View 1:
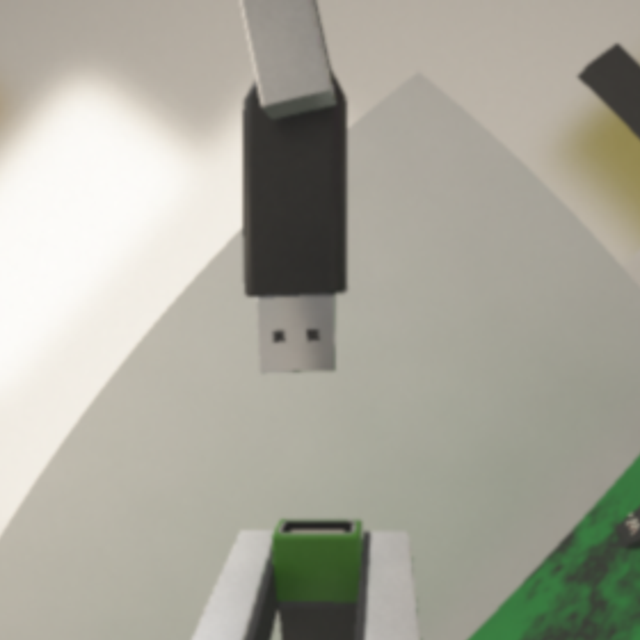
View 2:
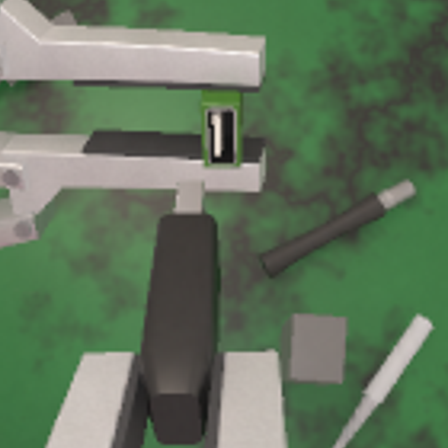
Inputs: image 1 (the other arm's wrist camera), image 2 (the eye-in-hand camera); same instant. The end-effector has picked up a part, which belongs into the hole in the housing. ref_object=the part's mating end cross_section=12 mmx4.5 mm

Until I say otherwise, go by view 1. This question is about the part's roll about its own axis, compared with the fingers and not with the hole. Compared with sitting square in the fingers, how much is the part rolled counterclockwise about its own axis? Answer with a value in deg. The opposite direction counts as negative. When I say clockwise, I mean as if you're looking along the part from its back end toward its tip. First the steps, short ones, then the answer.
Across its tip, its midline runs from (262, 371) to (337, 369)
Square in the fingers, that would run from (262, 371) to (337, 369)
So it's rolled about 0°
Answer: 0

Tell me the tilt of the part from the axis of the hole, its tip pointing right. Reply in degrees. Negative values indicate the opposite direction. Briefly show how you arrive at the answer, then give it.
Tip at (299, 370)
30 mm back along its center line: (295, 182)
If it were straight, that would be at (296, 182)
The difference has a component of 0.4 px left
At about 6.58 px/mm, that's 0.4 / 6.58 = 0.1 mm
Its back end leans asin(0.1 / 30) = 0° that way
Answer: 0

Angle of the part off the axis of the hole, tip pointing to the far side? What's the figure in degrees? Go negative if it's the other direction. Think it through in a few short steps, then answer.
Tip at (299, 370)
30 mm back along its center line: (295, 182)
If it were straight, that would be at (296, 182)
The difference has a component of 0.0 px to the near side
At about 1.14 px/mm, that's 0.0 / 1.14 = 0.0 mm
Its back end leans asin(0.0 / 30) = 0° that way
Answer: 0

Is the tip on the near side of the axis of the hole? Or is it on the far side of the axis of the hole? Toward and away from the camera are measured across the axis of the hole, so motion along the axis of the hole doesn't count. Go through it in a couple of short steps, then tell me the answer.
View 1: tip at (299, 370), hole at (317, 527)
View 2: tip at (193, 209), hole at (221, 136)
Let g be the gap along the axis, d the offset away from view 1's camera, and s the offset to the right in view 1
s ≈ -1.9 mm
In view 1 it looks 24.8 mm out along the axis: 0.92 g + 0.38 d = 24.8
In view 2 it looks -4.3 mm across the axis (right is positive): 0.97 d + 0.22 s = -4.3
Solving: g = 28.6 mm, d = -4.0 mm
Answer: Near side

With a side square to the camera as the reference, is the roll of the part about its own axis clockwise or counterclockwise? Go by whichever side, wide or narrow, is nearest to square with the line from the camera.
Clockwise
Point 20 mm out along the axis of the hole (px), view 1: (312, 417)
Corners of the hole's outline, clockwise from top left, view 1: (285, 521), (353, 521), (351, 532), (280, 532)
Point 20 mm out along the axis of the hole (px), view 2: (218, 188)
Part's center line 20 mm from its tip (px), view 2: (187, 279)
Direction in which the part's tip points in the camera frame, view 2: [-0.05, -0.71, 0.71]
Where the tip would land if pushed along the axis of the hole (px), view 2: (200, 131)
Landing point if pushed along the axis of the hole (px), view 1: (306, 536)

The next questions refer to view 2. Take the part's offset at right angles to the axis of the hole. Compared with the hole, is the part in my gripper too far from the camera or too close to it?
It's too close to the camera.
